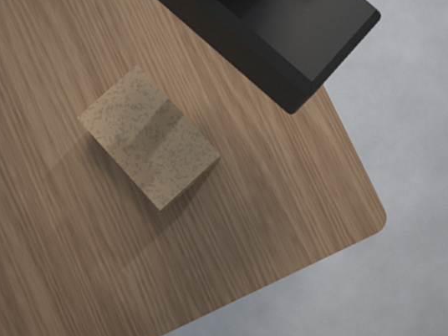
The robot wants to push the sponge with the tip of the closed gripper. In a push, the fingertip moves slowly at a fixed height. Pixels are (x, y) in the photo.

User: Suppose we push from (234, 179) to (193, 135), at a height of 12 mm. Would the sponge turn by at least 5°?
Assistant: Yes
